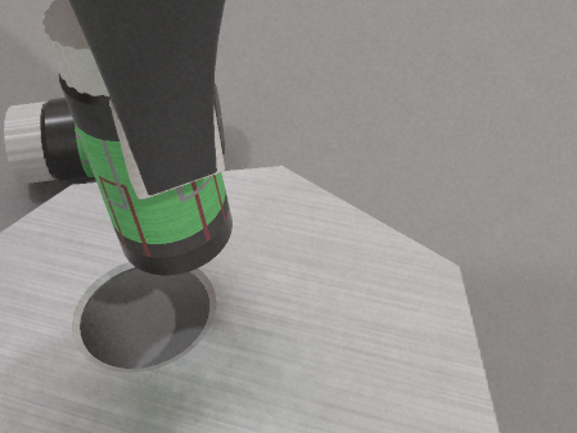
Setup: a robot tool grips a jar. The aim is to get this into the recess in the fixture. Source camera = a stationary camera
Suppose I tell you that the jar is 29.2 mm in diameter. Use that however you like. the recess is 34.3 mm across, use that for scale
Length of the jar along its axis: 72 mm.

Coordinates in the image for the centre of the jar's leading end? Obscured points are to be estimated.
(178, 235)
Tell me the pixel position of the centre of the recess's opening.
(144, 311)
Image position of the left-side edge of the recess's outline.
(79, 331)
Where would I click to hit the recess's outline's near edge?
(156, 362)
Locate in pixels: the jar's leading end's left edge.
(131, 250)
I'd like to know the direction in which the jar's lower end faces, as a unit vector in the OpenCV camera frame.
[0.10, 0.74, 0.67]
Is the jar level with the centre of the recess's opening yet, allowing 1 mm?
no
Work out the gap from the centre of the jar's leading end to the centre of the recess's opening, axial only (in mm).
16.2
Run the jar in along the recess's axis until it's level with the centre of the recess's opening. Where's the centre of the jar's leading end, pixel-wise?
(188, 276)
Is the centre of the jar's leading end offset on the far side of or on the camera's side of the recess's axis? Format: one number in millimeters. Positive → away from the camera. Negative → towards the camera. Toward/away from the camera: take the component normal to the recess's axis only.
7.3
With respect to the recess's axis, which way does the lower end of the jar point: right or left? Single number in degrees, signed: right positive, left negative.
2.2
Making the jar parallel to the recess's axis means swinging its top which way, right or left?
right
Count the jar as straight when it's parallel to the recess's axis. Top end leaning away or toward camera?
toward
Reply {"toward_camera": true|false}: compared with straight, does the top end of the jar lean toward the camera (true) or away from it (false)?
{"toward_camera": true}
